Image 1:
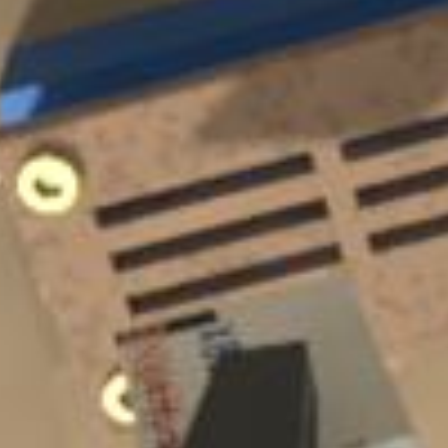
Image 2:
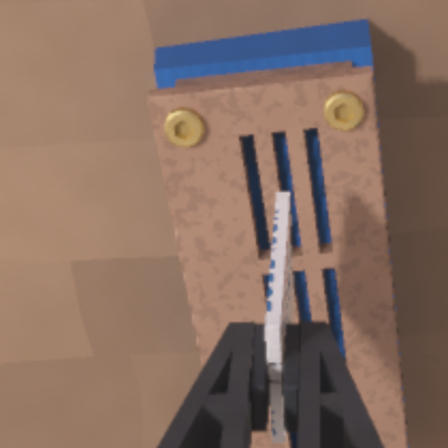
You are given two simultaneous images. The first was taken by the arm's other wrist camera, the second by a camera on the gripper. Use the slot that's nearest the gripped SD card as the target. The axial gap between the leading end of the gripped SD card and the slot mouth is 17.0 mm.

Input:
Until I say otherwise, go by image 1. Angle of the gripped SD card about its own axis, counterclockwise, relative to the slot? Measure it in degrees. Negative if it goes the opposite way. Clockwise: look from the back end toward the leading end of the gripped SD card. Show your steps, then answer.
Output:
Across its leading end, its midline runs from [115, 336] to [347, 279]
Matched to the slot, that would run from [118, 346] to [344, 269]
So it's rolled about 6° clockwise
Answer: -6
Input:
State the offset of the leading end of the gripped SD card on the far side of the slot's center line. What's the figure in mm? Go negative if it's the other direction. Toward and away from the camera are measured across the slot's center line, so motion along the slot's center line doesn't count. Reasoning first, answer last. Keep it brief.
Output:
Image 1: leading end at [231, 307], slot at [219, 235]
Image 2: leading end at [285, 251], slot at [287, 196]
Let g be the gap along the axis, d the offset away from image 1's camera, and s the offset to the right in image 1
s ≈ 1.6 mm
In image 1 it looks 7.1 mm out along the axis: 0.44 g + 0.9 d - 0.01 s = 7.1
In image 2 it looks 9.1 mm out along the axis: 0.44 g - 0.16 d + 0.88 s = 9.1
Solving: g = 17.3 mm, d = -0.5 mm
Answer: -0.5
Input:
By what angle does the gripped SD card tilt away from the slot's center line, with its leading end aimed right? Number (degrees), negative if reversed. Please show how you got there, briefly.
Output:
Leading end at [231, 307]
10 mm back along its center line: [247, 355]
If it were straight, that would be at [230, 356]
The difference has a component of 17.0 px right
At about 10.39 px/mm, that's 17.0 / 10.39 = 1.6 mm
Its back end leans asin(1.6 / 10) = 9° that way, so its leading end points left
Answer: -9
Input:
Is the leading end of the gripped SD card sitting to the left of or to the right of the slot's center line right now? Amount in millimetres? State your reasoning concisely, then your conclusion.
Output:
Leading end at [231, 307], slot at [219, 235]
Gap along the axis ≈ 17.0 mm
Pushed straight in, it lands at [234, 233]
Its miss has a component of 15.2 px right
Scale that way ≈ 9.3 px/mm
Offset = 15.2 / 9.3 = 1.6 mm
Answer: 1.6 mm right
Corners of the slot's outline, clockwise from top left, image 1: [107, 254], [325, 196], [331, 217], [115, 274]
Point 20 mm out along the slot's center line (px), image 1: [214, 324]
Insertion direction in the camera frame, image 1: [-0.05, -0.53, 0.85]
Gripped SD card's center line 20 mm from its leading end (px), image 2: [279, 332]
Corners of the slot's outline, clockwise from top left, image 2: [270, 132], [285, 131], [303, 255], [289, 257]
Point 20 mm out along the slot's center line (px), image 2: [285, 251]
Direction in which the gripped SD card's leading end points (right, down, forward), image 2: [0.01, -0.69, 0.73]
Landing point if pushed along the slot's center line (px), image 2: [287, 204]
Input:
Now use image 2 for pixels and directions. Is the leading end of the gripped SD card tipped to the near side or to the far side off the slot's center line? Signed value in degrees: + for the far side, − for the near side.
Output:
-9
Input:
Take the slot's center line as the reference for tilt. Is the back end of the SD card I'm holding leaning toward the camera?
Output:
No.
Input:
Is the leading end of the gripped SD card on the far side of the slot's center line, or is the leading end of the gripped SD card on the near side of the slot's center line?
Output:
Far side
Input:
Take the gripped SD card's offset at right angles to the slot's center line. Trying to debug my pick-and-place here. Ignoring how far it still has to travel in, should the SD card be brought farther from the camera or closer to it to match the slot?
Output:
Closer
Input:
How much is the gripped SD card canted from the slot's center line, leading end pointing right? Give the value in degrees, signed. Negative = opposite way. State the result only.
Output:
1
